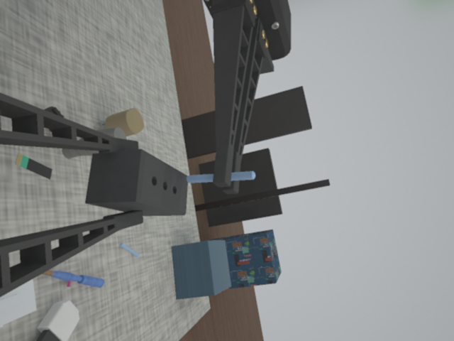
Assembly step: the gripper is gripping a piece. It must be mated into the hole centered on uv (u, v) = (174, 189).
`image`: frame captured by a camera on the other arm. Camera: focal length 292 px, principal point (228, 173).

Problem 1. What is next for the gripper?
Tilt the piece's rear end 5° away from the camera, pivoting on its tip. Shift the piece 5.3 mm down in the image and 2.2 mm toward the camera. Then guide it straight in.
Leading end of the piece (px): (187, 179)
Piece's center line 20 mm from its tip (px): (221, 177)
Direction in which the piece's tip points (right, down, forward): [-0.92, 0.06, 0.38]
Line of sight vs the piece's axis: 60°
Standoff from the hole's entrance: 6.8 mm
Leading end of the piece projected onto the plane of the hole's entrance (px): (176, 180)
